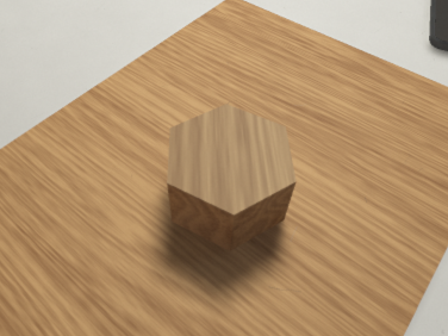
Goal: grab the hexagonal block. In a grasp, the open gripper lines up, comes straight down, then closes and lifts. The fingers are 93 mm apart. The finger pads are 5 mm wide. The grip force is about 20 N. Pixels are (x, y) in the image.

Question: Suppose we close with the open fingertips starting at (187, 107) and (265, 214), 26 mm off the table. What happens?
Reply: It's held firmly, and lifts cleanly.
